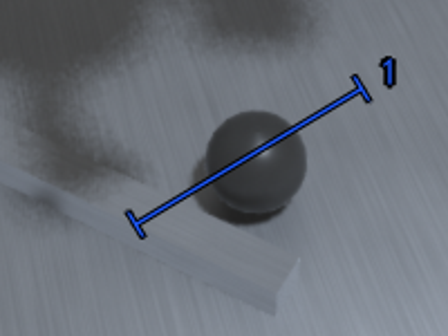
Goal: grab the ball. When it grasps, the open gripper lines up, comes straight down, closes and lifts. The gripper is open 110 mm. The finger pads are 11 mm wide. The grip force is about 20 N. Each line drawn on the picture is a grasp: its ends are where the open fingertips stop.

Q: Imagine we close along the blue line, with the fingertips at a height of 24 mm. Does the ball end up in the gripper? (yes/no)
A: yes
